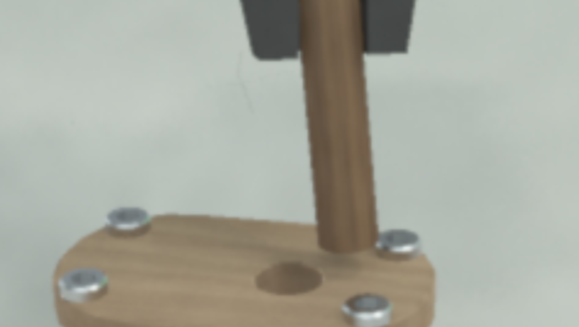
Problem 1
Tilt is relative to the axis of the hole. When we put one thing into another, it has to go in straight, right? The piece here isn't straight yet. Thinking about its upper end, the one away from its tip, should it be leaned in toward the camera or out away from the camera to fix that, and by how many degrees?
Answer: In toward the camera, 2 degrees.
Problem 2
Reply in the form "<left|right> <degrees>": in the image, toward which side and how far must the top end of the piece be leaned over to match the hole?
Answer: right 3
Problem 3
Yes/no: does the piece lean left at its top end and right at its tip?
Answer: yes
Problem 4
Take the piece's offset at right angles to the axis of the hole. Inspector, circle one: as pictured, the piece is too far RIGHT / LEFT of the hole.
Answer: Right
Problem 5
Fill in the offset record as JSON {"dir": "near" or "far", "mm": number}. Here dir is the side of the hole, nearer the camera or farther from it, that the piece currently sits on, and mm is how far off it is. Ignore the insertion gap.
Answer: {"dir": "far", "mm": 2.3}
